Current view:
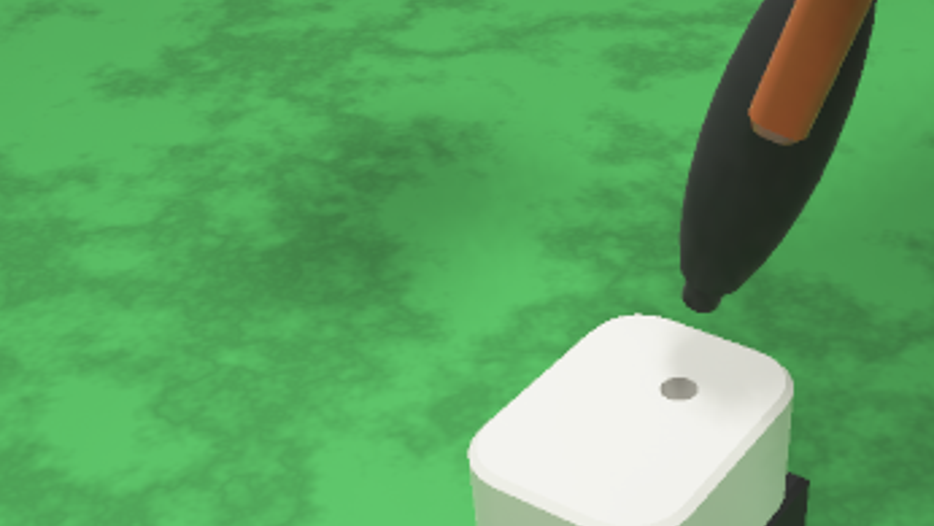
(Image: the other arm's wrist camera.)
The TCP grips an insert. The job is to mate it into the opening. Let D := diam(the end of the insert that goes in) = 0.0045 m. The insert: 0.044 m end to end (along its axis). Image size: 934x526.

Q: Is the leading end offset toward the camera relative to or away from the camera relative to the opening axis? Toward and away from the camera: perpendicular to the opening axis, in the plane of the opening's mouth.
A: toward

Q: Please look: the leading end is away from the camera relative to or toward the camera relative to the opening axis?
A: toward

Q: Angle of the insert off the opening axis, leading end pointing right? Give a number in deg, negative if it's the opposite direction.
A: -14.4

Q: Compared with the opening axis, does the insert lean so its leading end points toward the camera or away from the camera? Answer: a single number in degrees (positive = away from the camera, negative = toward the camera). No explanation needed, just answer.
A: 14.1

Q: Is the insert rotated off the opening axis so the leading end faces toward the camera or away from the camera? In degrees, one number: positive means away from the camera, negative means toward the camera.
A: 14.1

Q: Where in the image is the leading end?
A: [700, 298]

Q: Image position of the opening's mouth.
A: [678, 389]

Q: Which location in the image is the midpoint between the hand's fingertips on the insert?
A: [794, 72]

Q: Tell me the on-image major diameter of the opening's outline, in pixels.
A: 38

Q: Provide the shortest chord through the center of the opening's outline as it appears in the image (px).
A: 24

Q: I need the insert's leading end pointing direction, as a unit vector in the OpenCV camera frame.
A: [-0.23, 0.57, 0.79]

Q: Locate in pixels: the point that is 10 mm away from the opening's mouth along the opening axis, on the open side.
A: [680, 322]

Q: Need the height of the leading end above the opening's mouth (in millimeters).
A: 17

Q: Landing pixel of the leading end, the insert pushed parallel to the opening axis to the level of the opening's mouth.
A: [696, 413]

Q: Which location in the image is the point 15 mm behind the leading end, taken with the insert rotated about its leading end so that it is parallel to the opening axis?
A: [703, 179]
